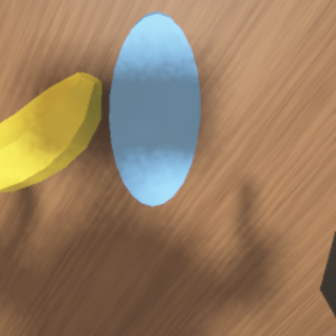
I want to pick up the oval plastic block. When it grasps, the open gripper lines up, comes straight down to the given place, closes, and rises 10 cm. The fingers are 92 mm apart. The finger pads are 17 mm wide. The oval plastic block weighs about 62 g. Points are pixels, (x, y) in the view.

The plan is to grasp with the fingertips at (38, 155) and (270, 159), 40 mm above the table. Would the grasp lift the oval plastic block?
No
